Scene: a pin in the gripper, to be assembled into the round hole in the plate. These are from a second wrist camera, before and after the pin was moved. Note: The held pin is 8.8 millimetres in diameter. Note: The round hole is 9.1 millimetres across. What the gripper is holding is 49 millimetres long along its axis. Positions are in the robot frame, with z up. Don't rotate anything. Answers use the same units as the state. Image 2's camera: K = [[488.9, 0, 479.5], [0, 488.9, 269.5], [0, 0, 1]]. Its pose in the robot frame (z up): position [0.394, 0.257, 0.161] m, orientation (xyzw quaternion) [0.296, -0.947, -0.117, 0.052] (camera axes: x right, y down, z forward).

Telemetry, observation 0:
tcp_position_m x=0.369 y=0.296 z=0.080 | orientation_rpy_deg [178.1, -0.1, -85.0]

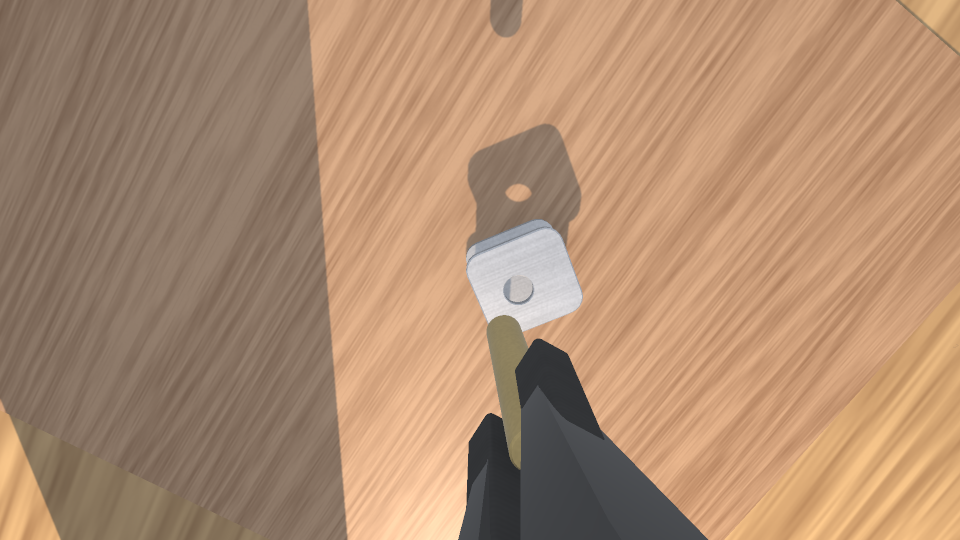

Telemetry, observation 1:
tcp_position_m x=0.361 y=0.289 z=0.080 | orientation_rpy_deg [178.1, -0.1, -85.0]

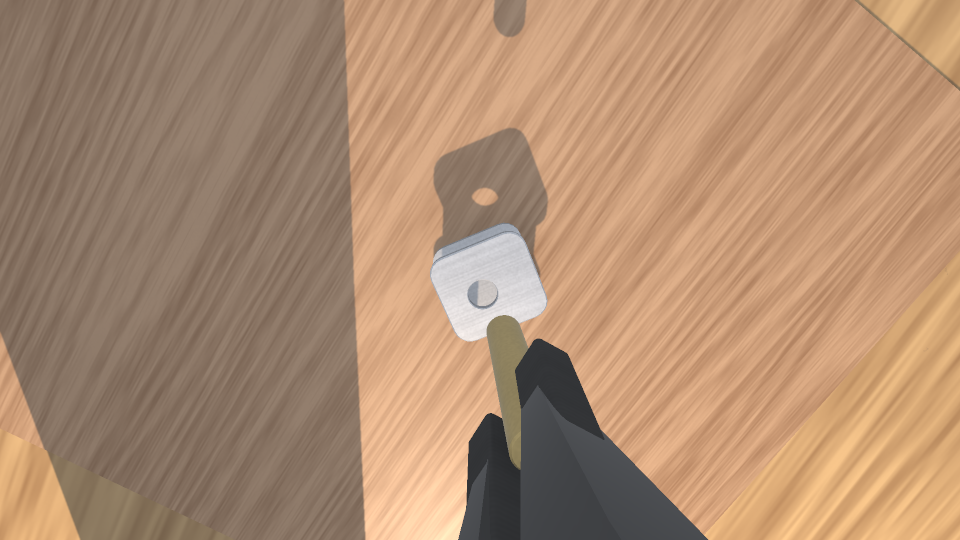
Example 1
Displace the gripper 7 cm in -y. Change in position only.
x=0.000 y=-0.070 z=0.000
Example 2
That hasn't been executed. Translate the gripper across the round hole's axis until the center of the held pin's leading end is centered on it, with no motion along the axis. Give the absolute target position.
x=0.365 y=0.291 z=0.080
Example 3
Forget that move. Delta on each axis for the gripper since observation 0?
x=-0.008 y=-0.007 z=0.000
